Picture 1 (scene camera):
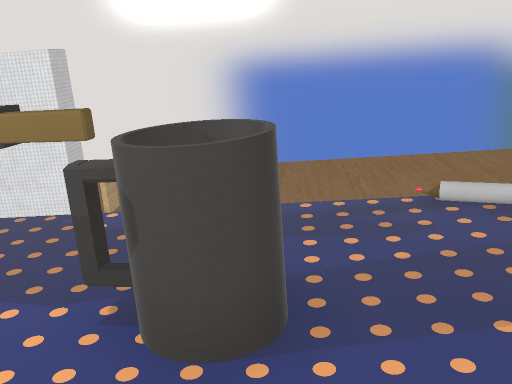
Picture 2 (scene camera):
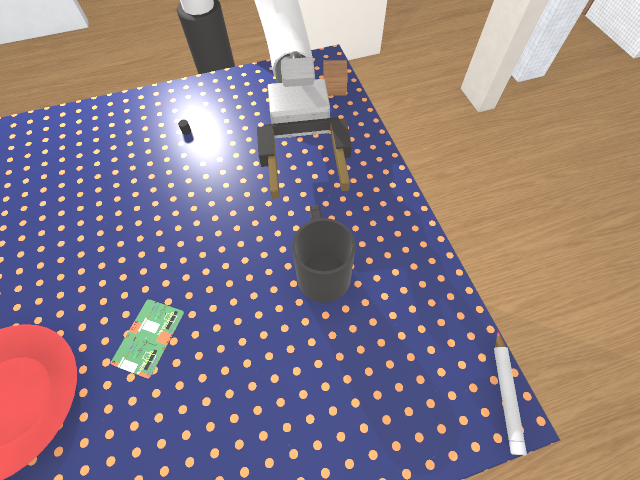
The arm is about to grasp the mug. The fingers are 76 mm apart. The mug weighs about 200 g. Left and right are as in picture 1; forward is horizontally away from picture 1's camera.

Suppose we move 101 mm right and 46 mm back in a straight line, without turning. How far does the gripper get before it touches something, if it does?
About 52 mm
